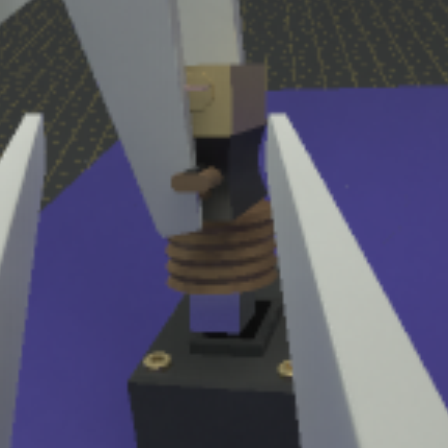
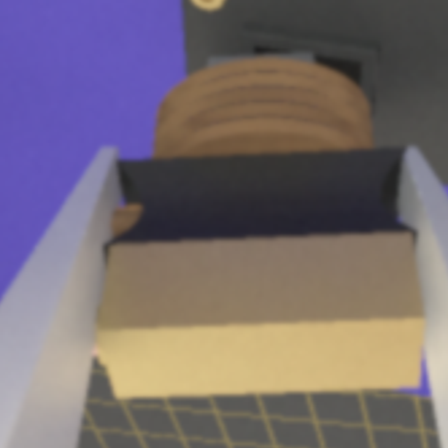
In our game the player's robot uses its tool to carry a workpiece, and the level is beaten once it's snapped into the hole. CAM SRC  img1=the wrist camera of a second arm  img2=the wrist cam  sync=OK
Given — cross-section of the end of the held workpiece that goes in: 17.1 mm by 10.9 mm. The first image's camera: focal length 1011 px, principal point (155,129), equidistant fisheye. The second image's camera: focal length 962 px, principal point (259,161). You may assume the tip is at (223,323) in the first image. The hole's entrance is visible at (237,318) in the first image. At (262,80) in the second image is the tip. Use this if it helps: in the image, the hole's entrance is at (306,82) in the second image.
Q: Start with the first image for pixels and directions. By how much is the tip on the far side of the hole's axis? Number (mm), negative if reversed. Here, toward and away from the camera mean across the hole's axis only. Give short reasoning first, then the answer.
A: The first image: tip at (223,323), hole at (237,318)
The second image: tip at (262,80), hole at (306,82)
Let g be the gap along the axis, d the offset away from the first image's camera, and s the offset to the right in the first image
s ≈ -3.2 mm
In the first image it looks -0.6 mm out along the axis: 0.88 g + 0.47 d = -0.6
In the second image it looks -7.0 mm across the axis (right is positive): 0.85 d + 0.52 s = -7.0
Solving: g = 2.7 mm, d = -6.3 mm
So: -6.3
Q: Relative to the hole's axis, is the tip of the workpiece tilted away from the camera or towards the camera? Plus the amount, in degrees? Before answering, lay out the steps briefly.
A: If it were straight, the workpiece would be seen about 62° from end-on
It's seen about 76° from end-on
Its tail end leans 76 - 62 = 14° away from the camera, so its tip points towards the camera
So: Towards, 14 degrees
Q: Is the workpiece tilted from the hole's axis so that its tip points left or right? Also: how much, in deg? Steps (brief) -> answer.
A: Tip at (223,323)
50 mm back along its center line: (218,93)
If it were straight, that would be at (199,102)
The difference has a component of 19.8 px right
At about 4.81 px/mm, that's 19.8 / 4.81 = 4.1 mm
Its tail end leans asin(4.1 / 50) = 5° that way, so its tip points left
So: Left, 5 degrees
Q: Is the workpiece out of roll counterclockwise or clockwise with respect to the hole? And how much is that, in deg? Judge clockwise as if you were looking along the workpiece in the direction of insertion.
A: Counterclockwise, 4 degrees
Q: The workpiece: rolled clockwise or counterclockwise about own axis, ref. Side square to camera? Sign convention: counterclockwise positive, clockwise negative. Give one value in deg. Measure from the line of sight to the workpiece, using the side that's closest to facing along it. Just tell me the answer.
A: -13
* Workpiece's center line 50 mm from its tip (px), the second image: (263,320)
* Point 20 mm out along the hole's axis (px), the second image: (278,160)
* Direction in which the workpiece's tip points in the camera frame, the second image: [0.00, -0.67, 0.74]
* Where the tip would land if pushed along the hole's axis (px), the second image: (266,71)
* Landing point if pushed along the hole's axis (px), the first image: (224,333)
